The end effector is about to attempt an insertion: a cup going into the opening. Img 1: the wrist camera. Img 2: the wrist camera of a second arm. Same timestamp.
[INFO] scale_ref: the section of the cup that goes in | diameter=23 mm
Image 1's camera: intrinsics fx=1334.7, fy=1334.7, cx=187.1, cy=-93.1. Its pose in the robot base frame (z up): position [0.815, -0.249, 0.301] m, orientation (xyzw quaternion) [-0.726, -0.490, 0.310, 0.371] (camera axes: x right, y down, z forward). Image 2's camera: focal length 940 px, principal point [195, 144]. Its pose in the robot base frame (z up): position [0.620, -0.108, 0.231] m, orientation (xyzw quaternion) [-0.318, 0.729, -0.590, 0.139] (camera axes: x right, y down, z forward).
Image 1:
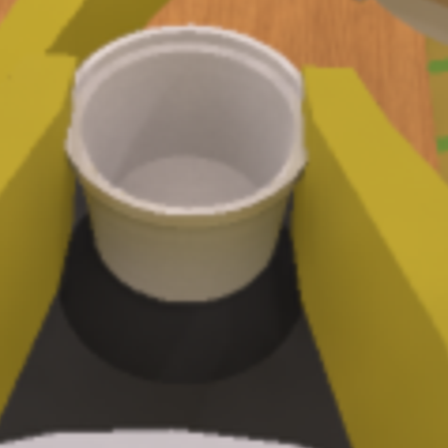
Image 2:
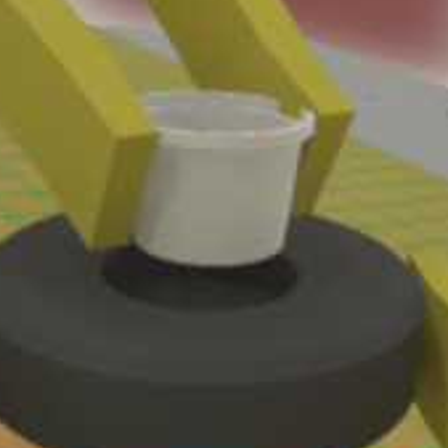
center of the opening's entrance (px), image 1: [181, 273]
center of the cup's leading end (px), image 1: [185, 224]
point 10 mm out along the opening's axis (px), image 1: [183, 222]
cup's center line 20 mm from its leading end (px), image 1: [188, 113]
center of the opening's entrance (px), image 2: [199, 269]
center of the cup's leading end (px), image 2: [208, 237]
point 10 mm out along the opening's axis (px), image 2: [201, 209]
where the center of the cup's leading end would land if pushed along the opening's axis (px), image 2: [207, 275]
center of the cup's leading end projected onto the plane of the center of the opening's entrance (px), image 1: [184, 256]
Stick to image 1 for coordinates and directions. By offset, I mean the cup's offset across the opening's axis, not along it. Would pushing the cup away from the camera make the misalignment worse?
Yes
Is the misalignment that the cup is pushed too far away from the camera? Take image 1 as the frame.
Yes
